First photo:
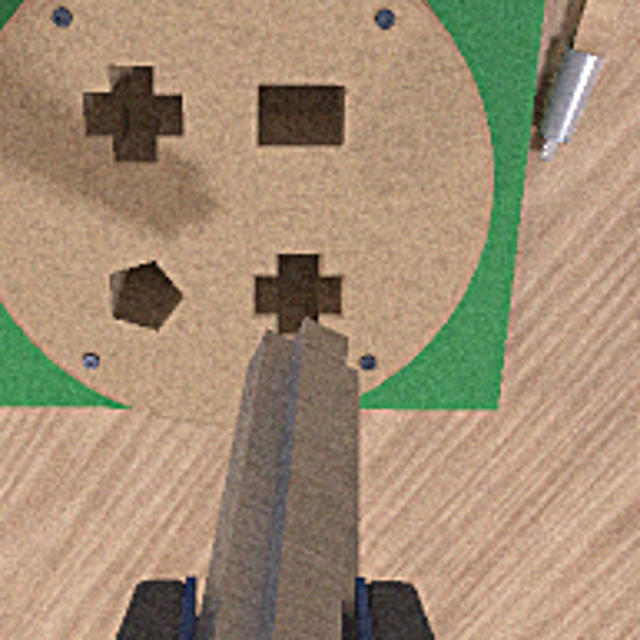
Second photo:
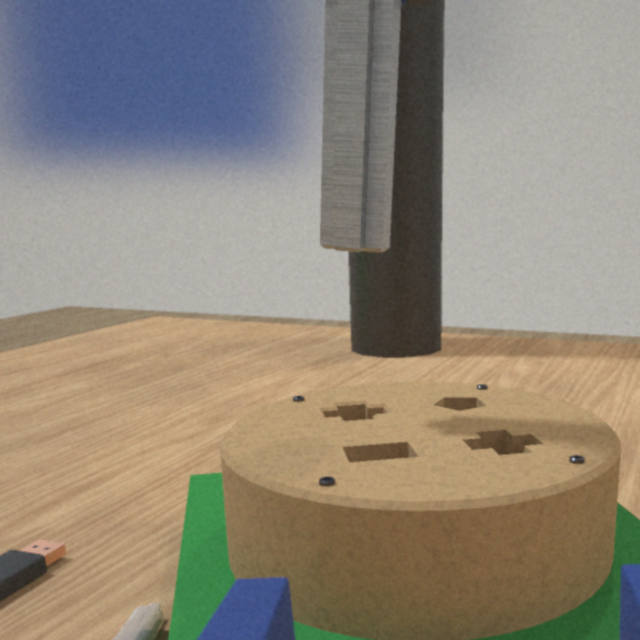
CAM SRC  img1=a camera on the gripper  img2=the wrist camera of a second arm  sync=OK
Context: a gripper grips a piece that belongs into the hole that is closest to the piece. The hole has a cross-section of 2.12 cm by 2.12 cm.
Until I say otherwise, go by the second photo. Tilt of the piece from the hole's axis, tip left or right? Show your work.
Tip at (354, 249)
50 mm back along its center line: (361, 74)
If it were straight, that would be at (350, 73)
The difference has a component of 10.7 px right
At about 3.45 px/mm, that's 10.7 / 3.45 = 3.1 mm
Its back end leans asin(3.1 / 50) = 4° that way, so its tip points left
Answer: left
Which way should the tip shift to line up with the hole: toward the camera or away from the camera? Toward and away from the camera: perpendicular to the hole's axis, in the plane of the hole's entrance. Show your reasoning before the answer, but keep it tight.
The second photo: tip at (354, 249), hole at (355, 410)
The first photo: tip at (303, 365), hole at (297, 297)
Let g be the gap along the axis, d the offset away from the second photo's camera, and s the offset to the right in the second photo
s ≈ 1.2 mm
In the second photo it looks 49.4 mm out along the axis: 0.96 g + 0.28 d = 49.4
In the first photo it looks 13.3 mm out along the axis: 0.41 g + 0.9 d - 0.18 s = 13.3
Solving: g = 54.3 mm, d = -9.7 mm
Answer: away
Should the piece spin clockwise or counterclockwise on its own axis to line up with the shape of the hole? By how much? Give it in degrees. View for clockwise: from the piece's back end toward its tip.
25° counterclockwise
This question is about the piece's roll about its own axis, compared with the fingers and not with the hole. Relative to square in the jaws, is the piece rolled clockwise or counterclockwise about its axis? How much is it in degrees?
25° clockwise
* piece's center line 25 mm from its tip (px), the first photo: (297, 431)
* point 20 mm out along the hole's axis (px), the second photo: (353, 352)
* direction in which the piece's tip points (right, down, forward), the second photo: [-0.05, 0.96, 0.27]
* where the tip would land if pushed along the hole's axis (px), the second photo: (359, 418)
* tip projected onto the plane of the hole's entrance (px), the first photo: (299, 259)
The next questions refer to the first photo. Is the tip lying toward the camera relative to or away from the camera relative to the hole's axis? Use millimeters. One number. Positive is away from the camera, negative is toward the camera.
-9.6
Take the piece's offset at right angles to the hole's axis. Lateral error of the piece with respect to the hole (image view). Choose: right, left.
Right
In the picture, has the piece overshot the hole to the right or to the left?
It has overshot to the right.
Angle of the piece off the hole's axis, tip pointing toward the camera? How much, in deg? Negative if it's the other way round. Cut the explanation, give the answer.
0
